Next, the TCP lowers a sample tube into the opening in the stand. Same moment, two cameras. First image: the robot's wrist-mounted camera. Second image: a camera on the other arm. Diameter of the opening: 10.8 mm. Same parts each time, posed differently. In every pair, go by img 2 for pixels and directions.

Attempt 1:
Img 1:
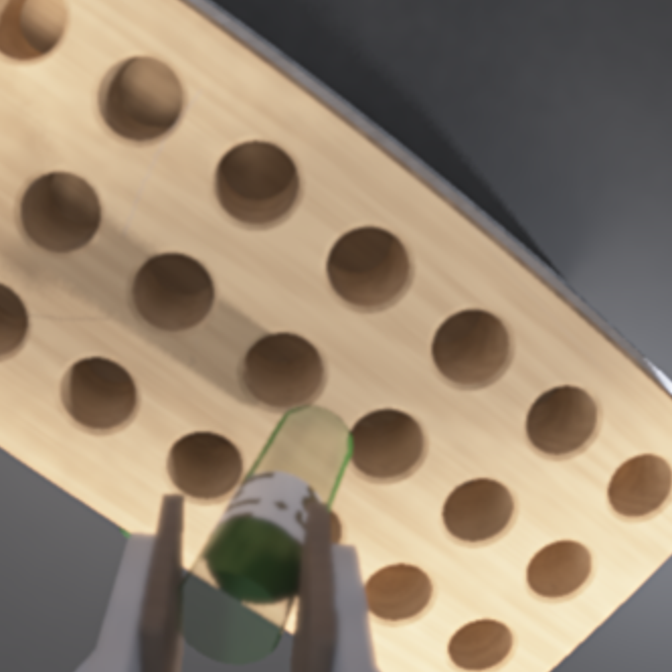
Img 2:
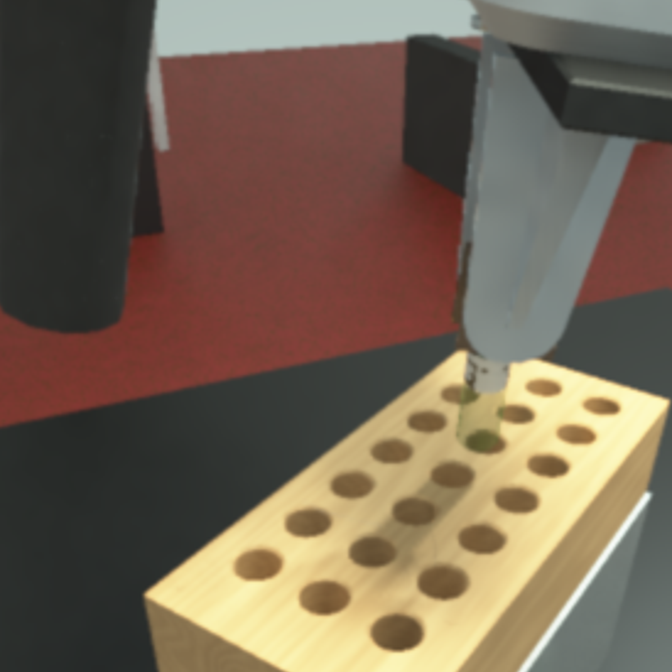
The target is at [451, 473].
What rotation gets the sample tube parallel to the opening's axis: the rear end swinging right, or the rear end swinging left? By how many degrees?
left, 1°
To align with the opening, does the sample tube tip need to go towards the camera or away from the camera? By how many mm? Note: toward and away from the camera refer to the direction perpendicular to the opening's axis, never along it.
towards, 5.1 mm
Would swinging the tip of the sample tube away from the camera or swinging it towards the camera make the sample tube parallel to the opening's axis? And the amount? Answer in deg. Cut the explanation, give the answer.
towards, 13°
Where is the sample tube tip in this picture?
[476, 438]

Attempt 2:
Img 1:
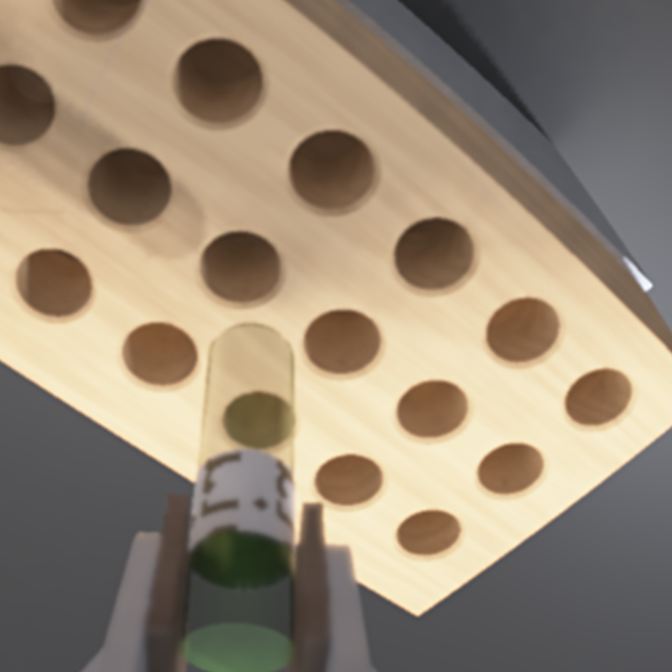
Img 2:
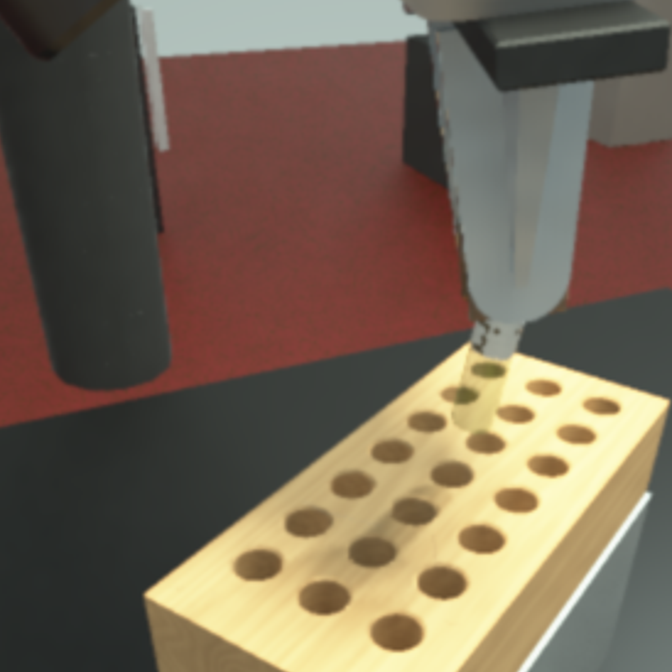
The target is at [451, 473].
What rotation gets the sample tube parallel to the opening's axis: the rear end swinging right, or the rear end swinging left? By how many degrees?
left, 9°
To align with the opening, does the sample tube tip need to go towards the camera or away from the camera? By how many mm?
towards, 2.7 mm
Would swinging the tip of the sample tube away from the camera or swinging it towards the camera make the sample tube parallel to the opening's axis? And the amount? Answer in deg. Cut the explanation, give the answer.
away, 2°
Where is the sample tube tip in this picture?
[470, 423]

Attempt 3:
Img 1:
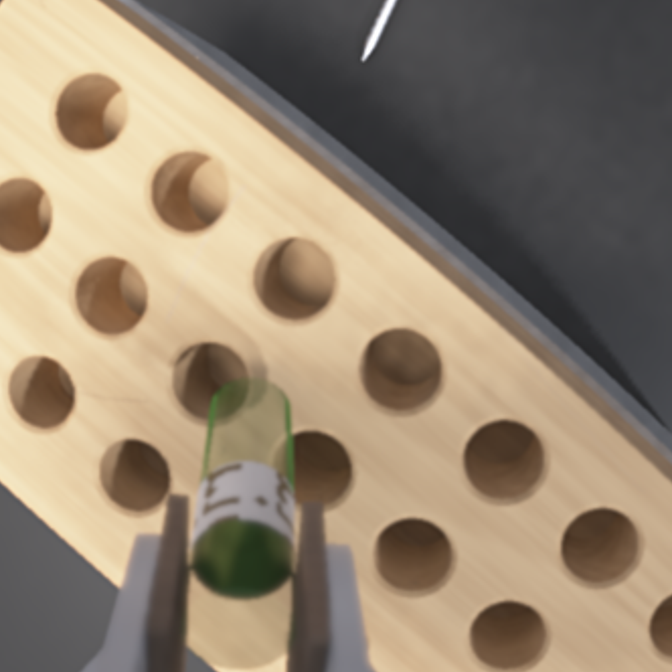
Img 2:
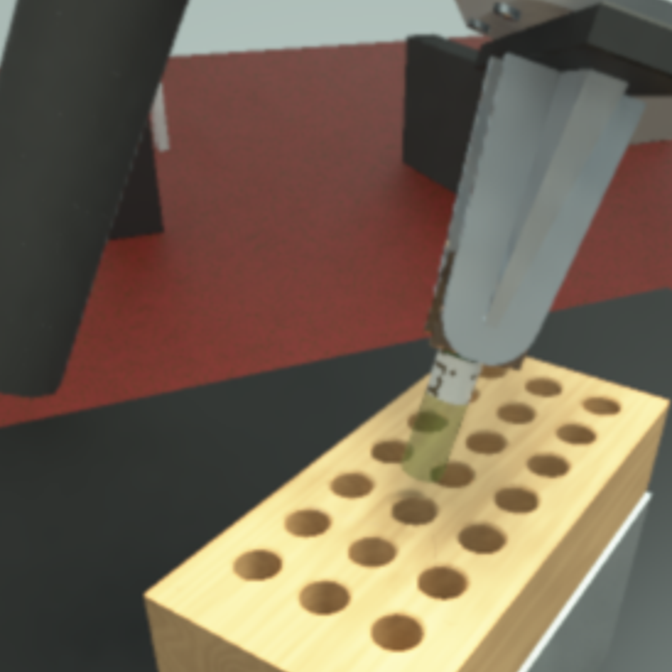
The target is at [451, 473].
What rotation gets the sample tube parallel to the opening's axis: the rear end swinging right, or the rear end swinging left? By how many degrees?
left, 14°
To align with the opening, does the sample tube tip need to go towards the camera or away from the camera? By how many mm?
away, 8.6 mm
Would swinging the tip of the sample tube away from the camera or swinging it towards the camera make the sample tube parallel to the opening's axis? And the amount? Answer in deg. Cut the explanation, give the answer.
away, 15°
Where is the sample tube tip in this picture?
[420, 473]

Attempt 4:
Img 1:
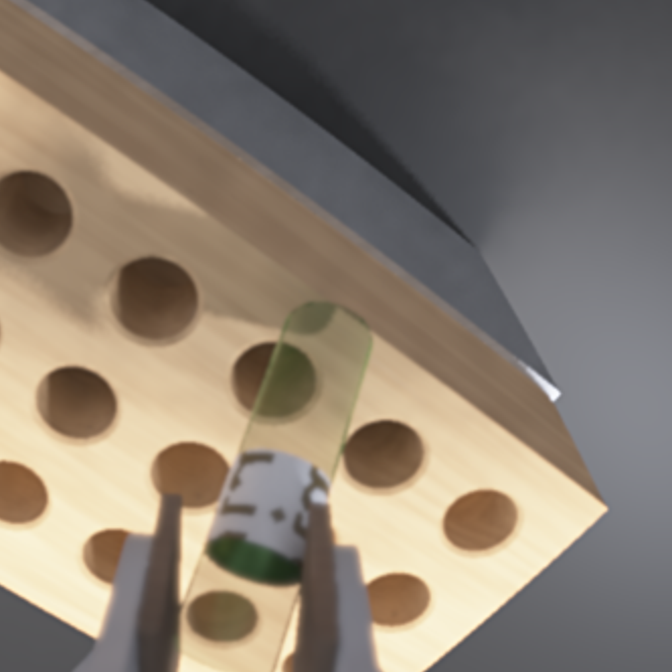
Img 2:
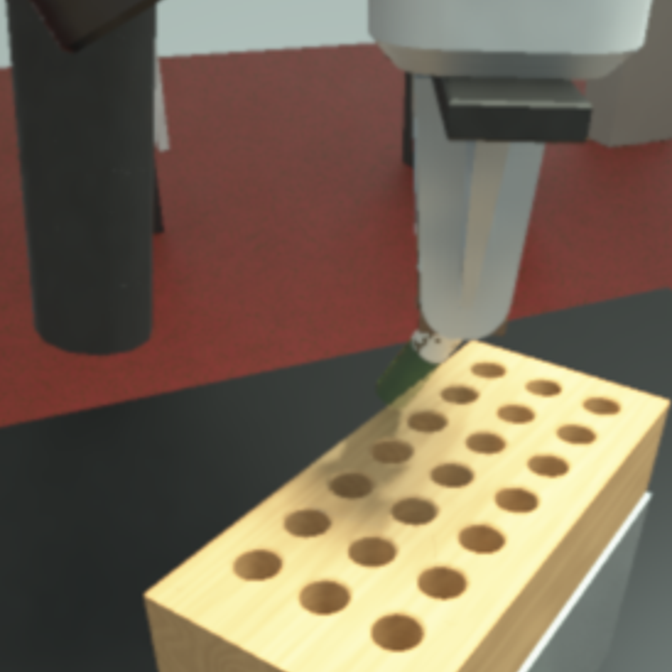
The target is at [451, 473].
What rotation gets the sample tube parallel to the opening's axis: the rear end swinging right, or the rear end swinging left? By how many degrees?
left, 28°
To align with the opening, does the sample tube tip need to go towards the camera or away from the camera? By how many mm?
towards, 29.6 mm
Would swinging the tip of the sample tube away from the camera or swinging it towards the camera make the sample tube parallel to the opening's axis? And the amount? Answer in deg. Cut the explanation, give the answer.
towards, 14°
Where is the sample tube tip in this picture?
[391, 395]

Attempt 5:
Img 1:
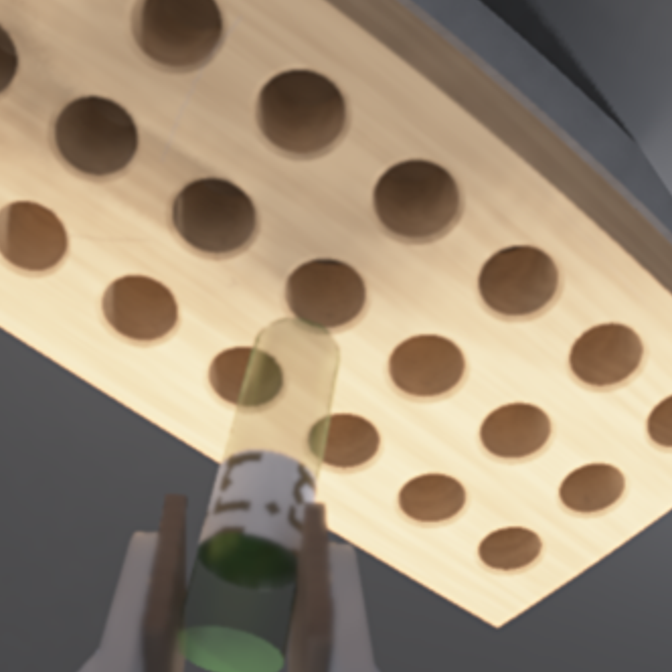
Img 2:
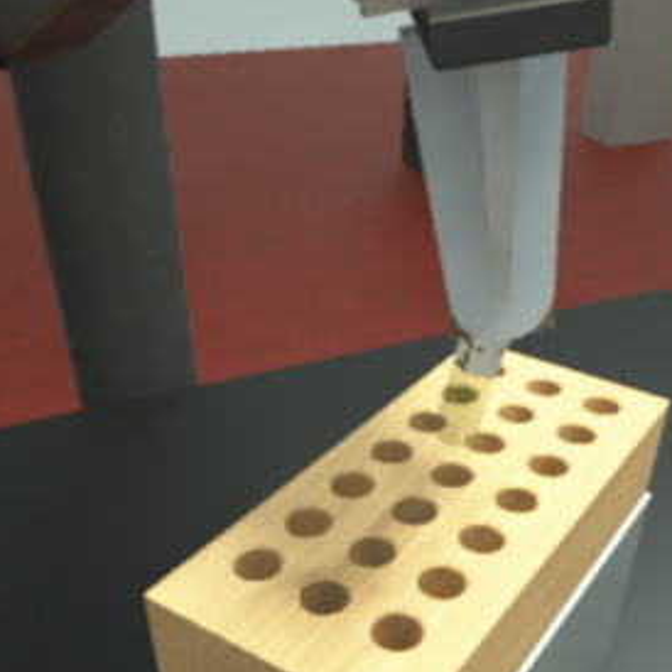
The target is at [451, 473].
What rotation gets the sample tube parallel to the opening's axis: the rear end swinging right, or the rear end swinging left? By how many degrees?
left, 11°
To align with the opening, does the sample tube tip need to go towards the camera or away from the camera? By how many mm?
away, 2.8 mm
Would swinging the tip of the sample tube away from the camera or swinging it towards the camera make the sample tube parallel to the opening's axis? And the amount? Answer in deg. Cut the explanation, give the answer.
towards, 3°
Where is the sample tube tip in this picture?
[453, 435]
